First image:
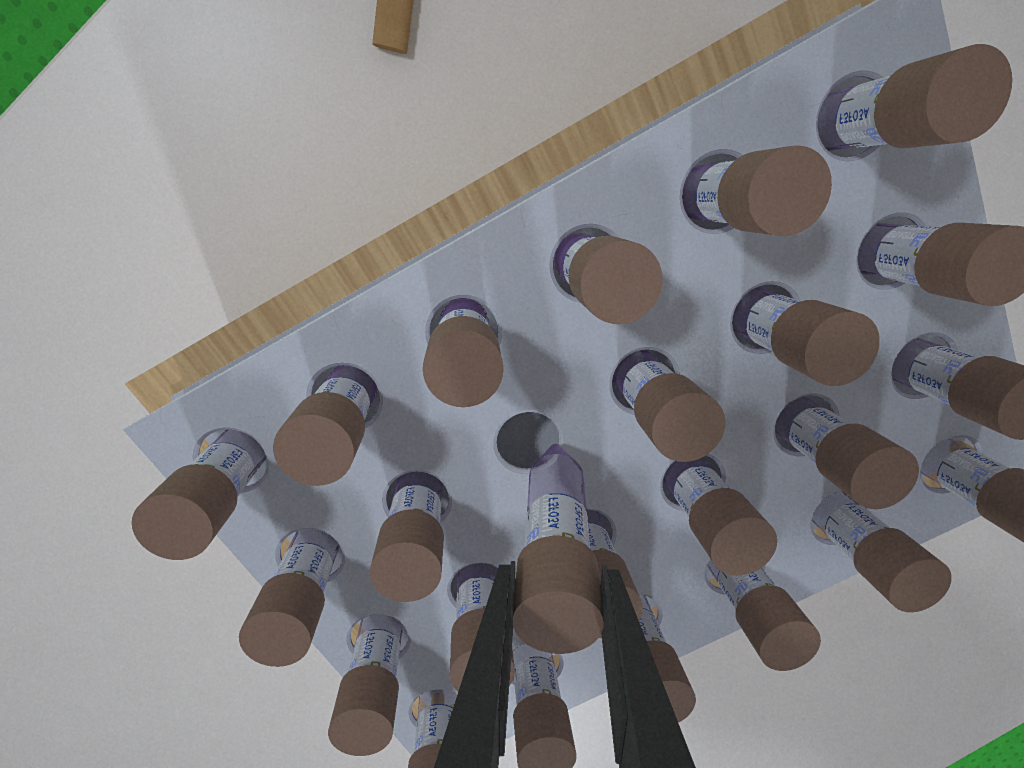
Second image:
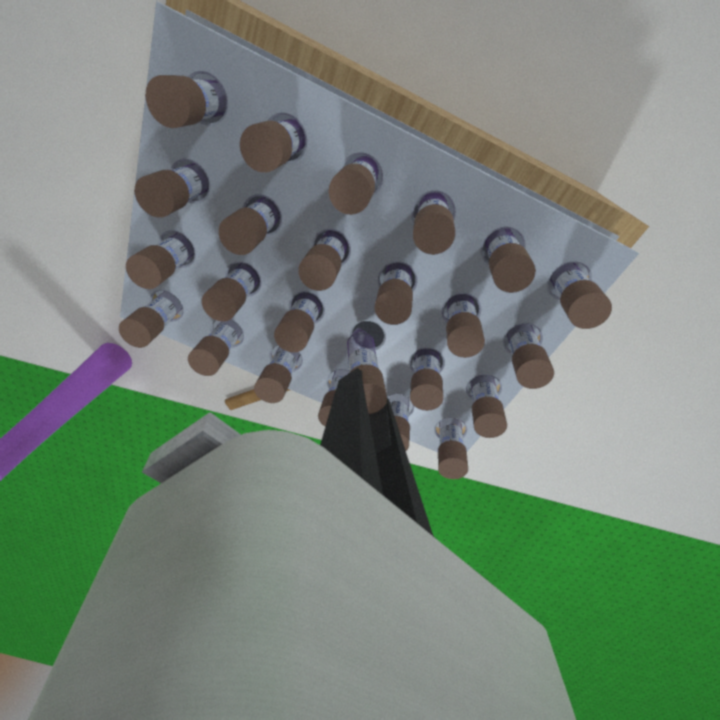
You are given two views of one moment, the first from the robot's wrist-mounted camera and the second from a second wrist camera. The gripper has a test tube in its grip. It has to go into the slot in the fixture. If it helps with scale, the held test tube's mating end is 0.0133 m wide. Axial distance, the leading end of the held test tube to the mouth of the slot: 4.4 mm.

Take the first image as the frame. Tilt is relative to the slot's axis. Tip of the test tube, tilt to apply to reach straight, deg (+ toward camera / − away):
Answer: -5.7°

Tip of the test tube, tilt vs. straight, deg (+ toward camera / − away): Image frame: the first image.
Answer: 5.7°

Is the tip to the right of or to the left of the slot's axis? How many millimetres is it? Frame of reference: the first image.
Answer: 7 mm right

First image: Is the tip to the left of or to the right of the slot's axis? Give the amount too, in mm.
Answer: 7 mm right

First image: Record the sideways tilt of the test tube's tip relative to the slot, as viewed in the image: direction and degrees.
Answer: Right, 10.2°

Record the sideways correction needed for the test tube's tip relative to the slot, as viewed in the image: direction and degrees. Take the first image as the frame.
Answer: Left, 10.2°
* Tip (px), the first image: [556, 448]
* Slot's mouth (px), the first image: [528, 442]
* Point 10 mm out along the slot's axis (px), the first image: [532, 459]
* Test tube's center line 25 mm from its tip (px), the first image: [556, 512]
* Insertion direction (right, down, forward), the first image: [-0.08, -0.33, 0.94]
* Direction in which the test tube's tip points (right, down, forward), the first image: [0.07, -0.46, 0.89]
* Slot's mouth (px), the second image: [367, 336]
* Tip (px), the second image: [358, 330]
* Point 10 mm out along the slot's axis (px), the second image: [365, 345]
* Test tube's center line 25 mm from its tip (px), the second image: [362, 358]
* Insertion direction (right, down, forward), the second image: [0.13, -0.54, 0.83]
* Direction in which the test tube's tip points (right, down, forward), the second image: [-0.07, -0.57, 0.82]
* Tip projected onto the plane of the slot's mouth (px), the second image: [360, 326]
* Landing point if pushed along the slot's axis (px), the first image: [553, 441]
